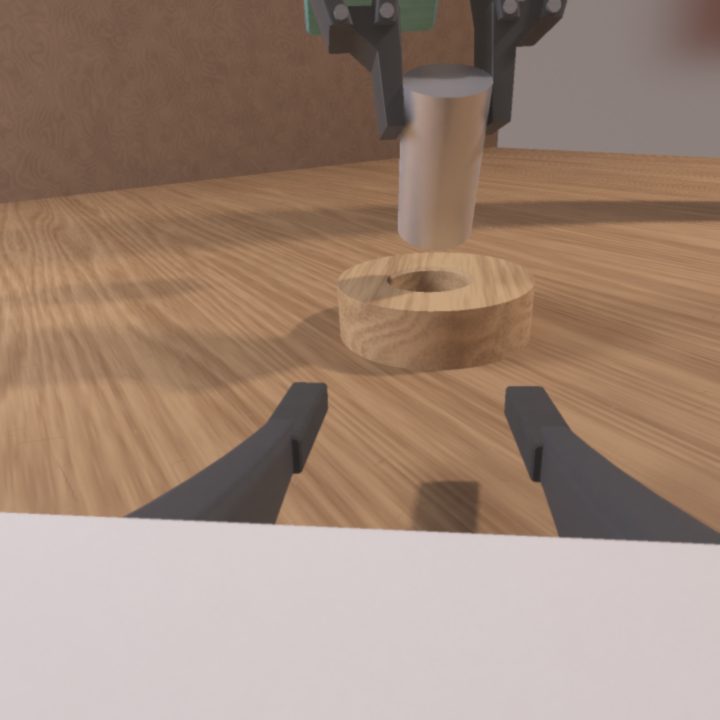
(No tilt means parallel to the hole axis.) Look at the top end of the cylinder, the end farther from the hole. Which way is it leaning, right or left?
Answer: Right
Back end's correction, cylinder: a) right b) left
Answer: b
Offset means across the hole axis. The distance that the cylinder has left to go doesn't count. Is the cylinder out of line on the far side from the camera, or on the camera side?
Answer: On the camera side, 3.9 mm.
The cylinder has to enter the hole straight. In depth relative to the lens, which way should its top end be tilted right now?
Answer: Away from the lens
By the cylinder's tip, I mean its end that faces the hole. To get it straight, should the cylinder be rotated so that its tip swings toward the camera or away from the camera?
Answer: Toward the camera
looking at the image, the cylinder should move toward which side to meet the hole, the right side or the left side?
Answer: the left side
